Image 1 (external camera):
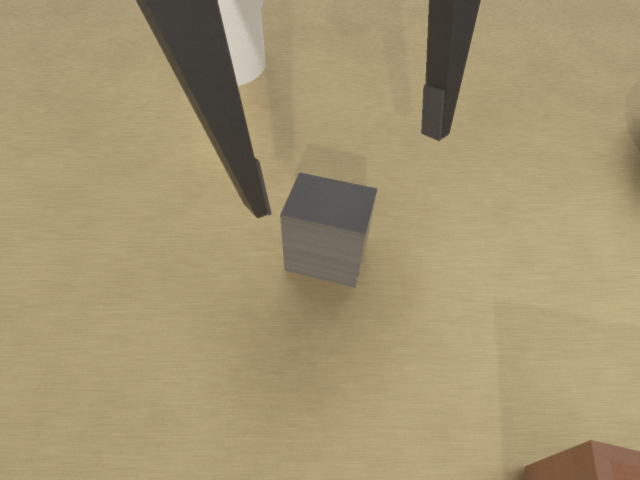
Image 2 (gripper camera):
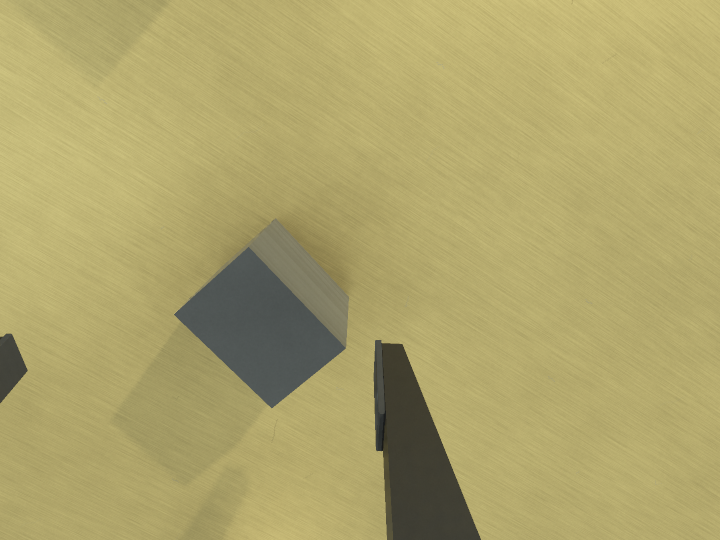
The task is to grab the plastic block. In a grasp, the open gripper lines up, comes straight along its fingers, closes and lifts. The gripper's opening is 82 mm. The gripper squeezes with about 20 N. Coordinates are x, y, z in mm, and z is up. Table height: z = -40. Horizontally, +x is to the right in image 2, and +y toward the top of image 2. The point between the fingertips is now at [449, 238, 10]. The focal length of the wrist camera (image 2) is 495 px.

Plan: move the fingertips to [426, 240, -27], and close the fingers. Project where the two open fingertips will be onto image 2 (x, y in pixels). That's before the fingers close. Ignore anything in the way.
[25, 291] and [296, 296]

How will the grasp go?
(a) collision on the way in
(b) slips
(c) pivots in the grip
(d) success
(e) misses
a
